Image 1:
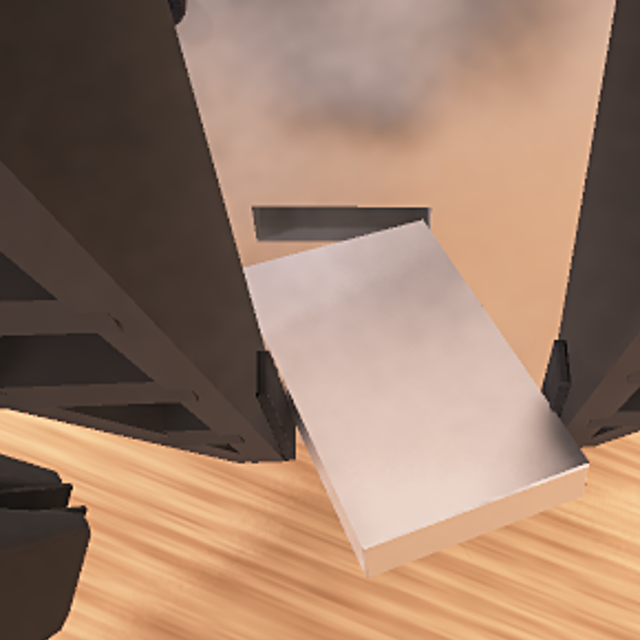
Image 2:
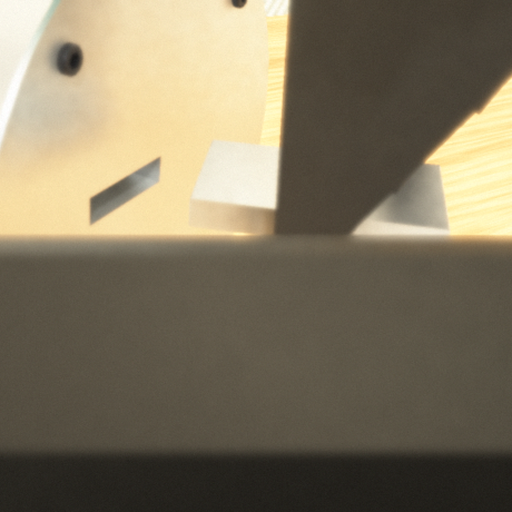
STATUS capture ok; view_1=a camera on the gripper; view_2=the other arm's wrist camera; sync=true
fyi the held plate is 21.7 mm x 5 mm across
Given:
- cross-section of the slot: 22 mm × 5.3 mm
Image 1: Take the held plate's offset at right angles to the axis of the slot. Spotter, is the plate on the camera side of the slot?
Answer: Yes
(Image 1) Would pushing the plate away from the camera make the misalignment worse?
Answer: No
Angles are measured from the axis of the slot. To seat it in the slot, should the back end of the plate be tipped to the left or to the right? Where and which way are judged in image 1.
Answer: left
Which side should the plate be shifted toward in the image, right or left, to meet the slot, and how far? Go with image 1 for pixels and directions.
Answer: Right, 1.2 mm
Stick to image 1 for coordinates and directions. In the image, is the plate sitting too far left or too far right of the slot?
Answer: Left
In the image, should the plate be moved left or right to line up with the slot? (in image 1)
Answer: Right
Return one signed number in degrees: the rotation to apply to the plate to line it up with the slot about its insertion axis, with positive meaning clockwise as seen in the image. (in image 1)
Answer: 2
